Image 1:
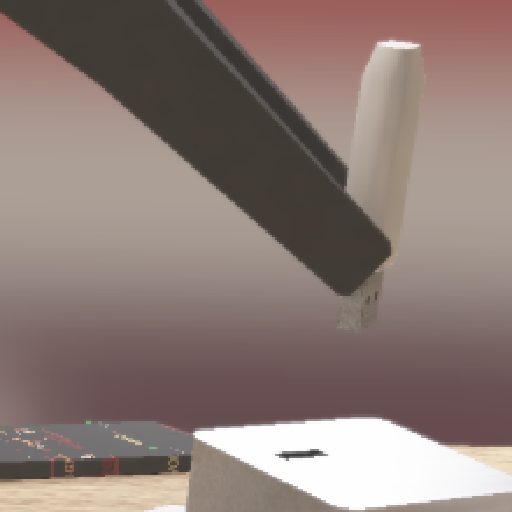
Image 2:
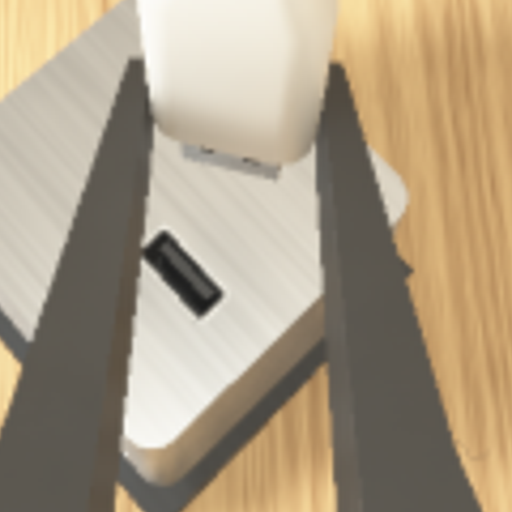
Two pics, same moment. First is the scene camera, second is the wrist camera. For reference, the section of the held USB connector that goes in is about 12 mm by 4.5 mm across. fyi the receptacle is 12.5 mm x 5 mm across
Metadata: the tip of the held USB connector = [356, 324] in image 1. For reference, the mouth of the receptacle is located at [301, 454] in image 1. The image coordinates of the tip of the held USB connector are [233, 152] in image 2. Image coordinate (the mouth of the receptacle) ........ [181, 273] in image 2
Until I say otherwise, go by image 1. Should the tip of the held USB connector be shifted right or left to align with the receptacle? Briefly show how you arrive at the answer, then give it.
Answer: Leading end at [356, 324], receptacle at [301, 454]
Gap along the axis ≈ 29.3 mm
Pushed straight in, it lands at [334, 469]
Its miss has a component of 35.1 px right
Scale that way ≈ 5.03 px/mm
Offset = 35.1 / 5.03 = 7.0 mm
Answer: Left
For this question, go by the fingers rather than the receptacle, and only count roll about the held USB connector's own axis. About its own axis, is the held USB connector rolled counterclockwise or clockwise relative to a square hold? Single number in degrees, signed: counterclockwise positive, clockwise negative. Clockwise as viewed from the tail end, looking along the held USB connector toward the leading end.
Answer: -12
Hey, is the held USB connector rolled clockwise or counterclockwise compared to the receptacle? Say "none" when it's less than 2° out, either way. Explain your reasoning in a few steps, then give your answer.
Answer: Across its leading end, its midline runs from [345, 322] to [367, 327]
Matched to the receptacle, that would run from [349, 321] to [364, 327]
So it's rolled about 33° counterclockwise
Answer: Counterclockwise
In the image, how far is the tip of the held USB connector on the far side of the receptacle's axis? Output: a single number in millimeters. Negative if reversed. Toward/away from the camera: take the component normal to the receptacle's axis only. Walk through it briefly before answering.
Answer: Image 1: leading end at [356, 324], receptacle at [301, 454]
Image 2: leading end at [233, 152], receptacle at [181, 273]
Let g be the gap along the axis, d the offset away from image 1's camera, and s the offset to the right in image 1
s ≈ 7.0 mm
In image 1 it looks 26.3 mm out along the axis: 0.96 g + 0.27 d = 26.3
In image 2 it looks 7.6 mm across the axis (right is positive): -1.0 d + 0.08 s = 7.6
Solving: g = 29.4 mm, d = -7.0 mm
Answer: -7.0
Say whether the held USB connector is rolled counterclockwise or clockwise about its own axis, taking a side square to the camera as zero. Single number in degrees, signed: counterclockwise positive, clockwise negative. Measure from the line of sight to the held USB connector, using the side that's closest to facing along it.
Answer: -15
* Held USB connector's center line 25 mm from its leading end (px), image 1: [376, 196]
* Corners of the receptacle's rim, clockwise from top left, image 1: [269, 453], [317, 449], [333, 456], [285, 460]
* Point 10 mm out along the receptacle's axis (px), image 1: [308, 406]
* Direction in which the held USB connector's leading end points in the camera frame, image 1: [-0.12, 0.94, 0.32]
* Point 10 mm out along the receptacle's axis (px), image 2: [180, 254]
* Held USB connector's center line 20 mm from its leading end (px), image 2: [235, 93]
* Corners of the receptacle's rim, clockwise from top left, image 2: [137, 252], [165, 227], [226, 295], [199, 321]
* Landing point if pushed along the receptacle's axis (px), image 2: [232, 221]
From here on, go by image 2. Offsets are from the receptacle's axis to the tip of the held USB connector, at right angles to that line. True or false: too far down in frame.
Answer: False
